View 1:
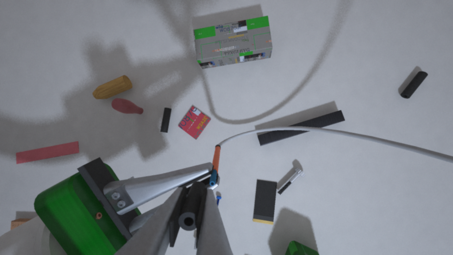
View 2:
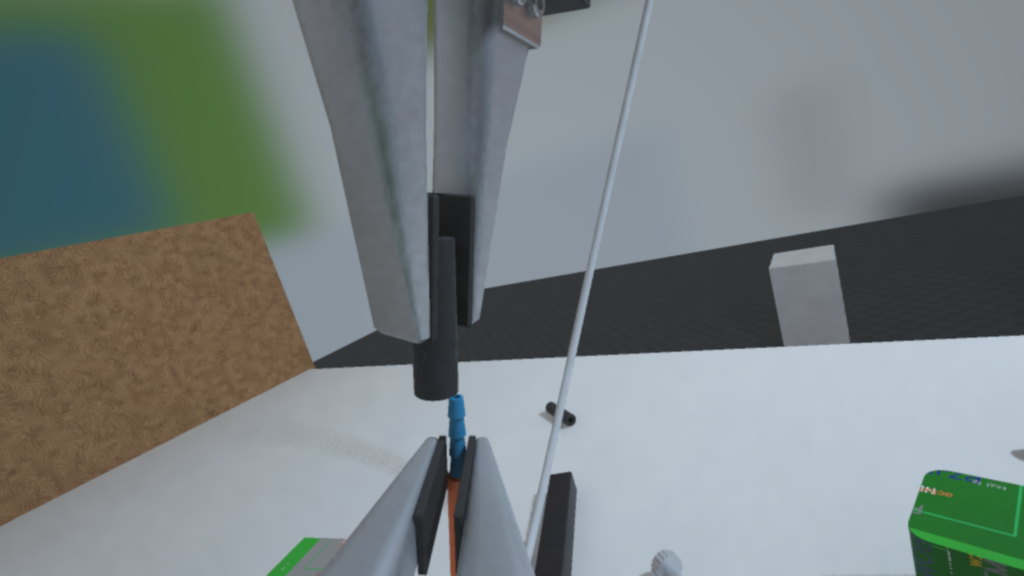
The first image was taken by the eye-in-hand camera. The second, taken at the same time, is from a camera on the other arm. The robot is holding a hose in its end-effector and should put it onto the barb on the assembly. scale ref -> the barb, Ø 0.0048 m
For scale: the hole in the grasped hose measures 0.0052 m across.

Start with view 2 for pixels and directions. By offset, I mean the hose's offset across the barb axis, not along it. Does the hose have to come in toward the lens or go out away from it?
out

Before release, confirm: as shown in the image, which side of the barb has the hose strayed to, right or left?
Left
